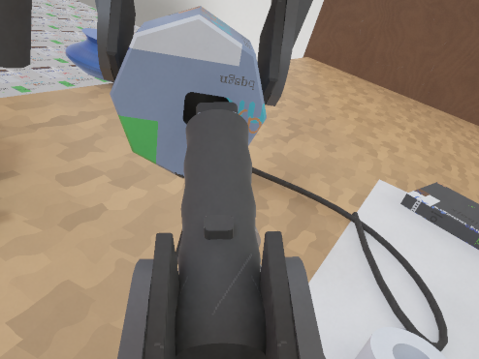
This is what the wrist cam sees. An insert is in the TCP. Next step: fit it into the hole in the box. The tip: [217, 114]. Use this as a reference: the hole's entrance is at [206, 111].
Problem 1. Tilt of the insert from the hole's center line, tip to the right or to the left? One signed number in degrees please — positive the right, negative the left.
0
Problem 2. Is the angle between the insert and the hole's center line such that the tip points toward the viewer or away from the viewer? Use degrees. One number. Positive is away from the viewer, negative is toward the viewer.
-15
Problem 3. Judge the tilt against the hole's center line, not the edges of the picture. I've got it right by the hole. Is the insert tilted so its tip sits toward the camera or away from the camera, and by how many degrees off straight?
Tip toward the camera, 15°
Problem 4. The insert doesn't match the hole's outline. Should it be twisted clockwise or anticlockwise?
clockwise
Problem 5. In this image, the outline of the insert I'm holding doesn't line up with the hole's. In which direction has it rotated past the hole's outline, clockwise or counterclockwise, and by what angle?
Counterclockwise, 9°.
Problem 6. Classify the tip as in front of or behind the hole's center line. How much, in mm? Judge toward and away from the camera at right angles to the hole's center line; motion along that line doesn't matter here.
behind, 0.5 mm
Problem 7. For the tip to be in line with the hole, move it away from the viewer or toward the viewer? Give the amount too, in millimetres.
toward, 0.5 mm
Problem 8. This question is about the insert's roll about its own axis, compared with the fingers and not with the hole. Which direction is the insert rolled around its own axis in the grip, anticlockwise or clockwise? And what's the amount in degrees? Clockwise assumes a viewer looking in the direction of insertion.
0°
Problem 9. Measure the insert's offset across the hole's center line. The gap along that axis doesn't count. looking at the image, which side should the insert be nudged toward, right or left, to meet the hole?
left
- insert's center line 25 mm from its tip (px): [218, 190]
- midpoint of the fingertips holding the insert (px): [219, 273]
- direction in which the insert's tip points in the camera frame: [-0.02, -0.81, 0.59]
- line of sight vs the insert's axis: 32°
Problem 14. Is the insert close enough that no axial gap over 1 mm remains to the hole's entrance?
yes
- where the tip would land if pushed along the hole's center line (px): [217, 113]
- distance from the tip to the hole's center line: 2.5 mm
